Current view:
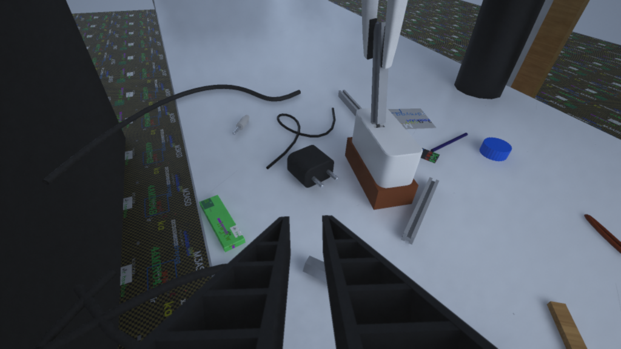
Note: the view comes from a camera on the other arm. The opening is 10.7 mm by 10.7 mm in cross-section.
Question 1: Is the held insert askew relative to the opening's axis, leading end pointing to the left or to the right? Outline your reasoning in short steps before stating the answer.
Leading end at (378, 122)
50 mm back along its center line: (380, 68)
If it were straight, that would be at (388, 72)
The difference has a component of 9.2 px to the left
At about 1.16 px/mm, that's 9.2 / 1.16 = 7.9 mm
Its rear end leans asin(7.9 / 50) = 9° that way, so its leading end points to the right
Final answer: Right
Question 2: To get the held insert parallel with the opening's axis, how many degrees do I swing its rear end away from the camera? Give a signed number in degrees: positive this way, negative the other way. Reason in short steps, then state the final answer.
If it were straight, the held insert would be seen about 60° from end-on
It's seen about 78° from end-on
Its rear end leans 78 - 60 = 18° further from the camera, so its leading end points nearer to the camera
Final answer: -18
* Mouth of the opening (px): (377, 124)
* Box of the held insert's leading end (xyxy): [370, 121, 385, 124]
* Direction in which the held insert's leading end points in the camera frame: [0.04, 0.93, 0.36]
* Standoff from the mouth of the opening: 2.1 mm
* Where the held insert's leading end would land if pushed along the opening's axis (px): (377, 124)
